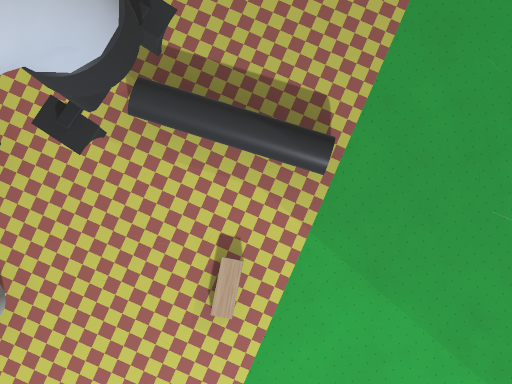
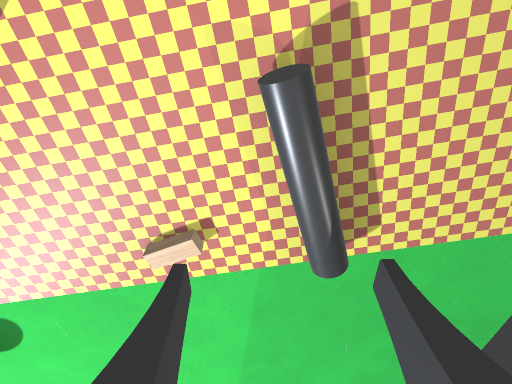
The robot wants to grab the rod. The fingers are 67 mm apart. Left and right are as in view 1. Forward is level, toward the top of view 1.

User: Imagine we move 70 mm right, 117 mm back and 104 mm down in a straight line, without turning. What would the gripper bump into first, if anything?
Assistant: Nothing
